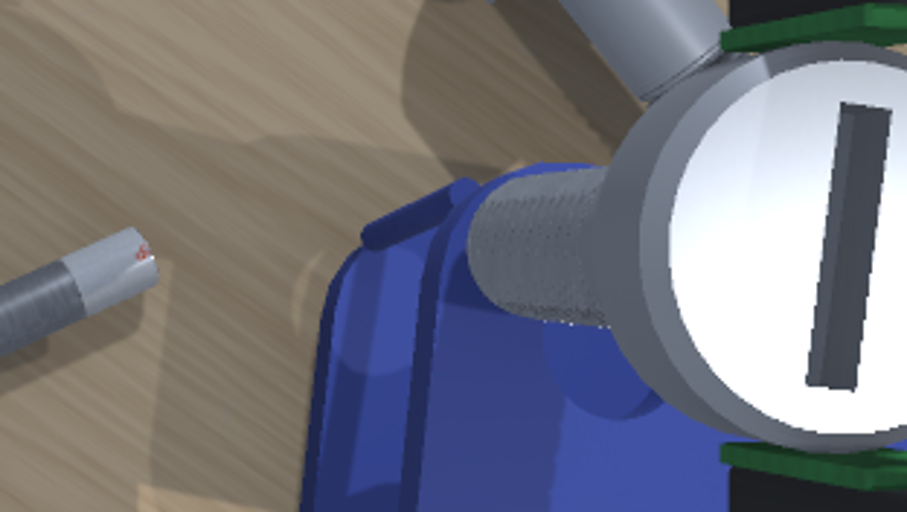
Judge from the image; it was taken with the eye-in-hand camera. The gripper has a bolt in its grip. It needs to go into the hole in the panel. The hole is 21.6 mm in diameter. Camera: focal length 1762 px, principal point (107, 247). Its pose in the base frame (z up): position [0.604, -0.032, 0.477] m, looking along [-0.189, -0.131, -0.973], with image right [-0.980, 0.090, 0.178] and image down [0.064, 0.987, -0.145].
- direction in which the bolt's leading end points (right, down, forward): [-0.11, 0.00, 0.99]
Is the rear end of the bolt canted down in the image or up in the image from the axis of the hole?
down
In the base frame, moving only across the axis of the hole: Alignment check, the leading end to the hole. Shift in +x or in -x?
-x
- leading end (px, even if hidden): (533, 247)
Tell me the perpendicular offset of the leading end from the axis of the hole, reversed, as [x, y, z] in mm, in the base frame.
[-12.6, 13.7, 0.0]
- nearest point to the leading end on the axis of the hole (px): (631, 339)
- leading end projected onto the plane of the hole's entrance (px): (519, 252)
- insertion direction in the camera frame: [-0.18, 0.15, 0.97]
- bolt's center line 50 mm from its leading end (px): (694, 247)
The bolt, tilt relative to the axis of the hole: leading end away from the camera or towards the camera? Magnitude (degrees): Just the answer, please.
away, 6.0°
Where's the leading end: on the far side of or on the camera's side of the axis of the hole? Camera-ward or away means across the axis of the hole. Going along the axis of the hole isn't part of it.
camera's side
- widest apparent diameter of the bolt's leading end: 132 px
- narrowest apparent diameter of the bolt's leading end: 127 px
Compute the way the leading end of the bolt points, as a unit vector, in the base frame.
[-0.08, -0.14, -0.99]
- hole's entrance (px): (615, 343)
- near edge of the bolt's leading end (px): (471, 263)
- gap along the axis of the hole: 4.6 mm
